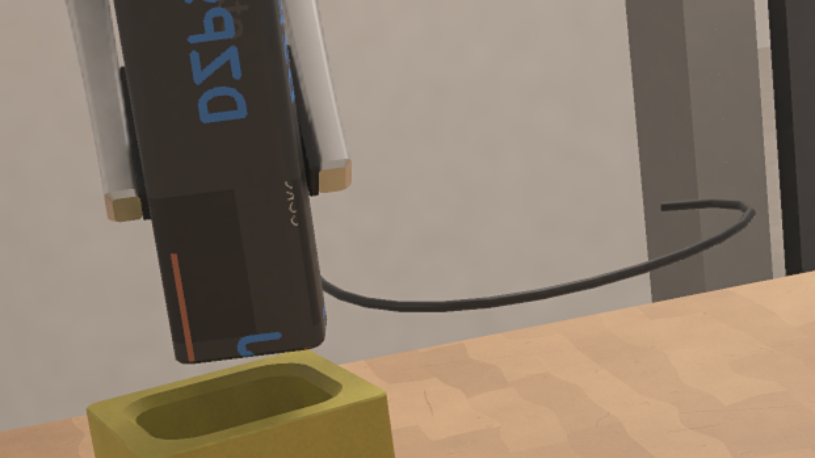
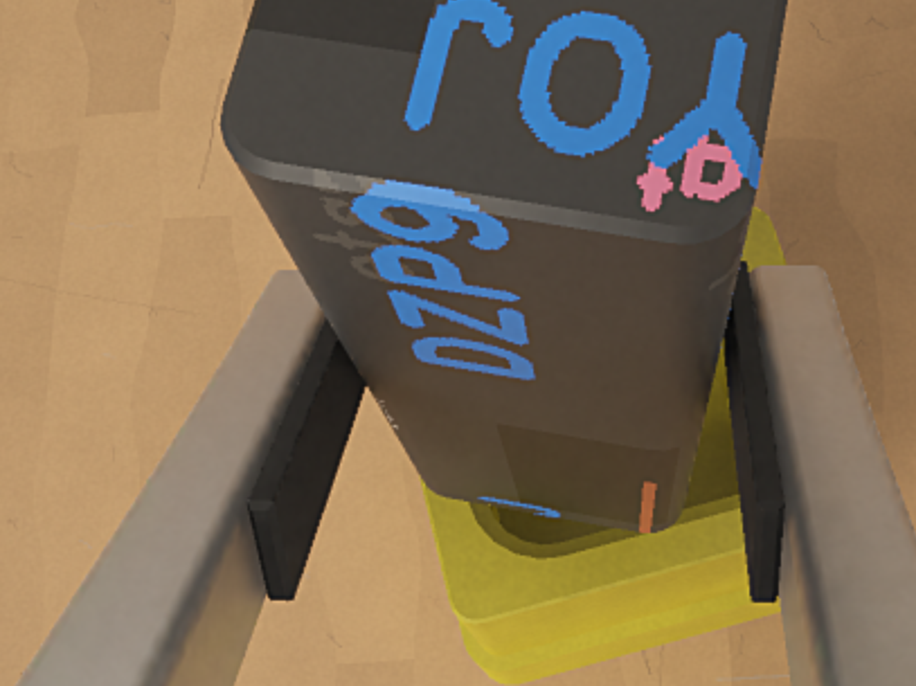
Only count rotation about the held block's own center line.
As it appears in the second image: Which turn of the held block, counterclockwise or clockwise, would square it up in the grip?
Counterclockwise

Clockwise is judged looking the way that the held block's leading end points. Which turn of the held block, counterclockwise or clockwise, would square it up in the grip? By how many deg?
10.0° counterclockwise

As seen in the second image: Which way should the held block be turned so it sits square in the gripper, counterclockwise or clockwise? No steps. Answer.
Counterclockwise

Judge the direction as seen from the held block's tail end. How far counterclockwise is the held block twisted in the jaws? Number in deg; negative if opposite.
-10.0
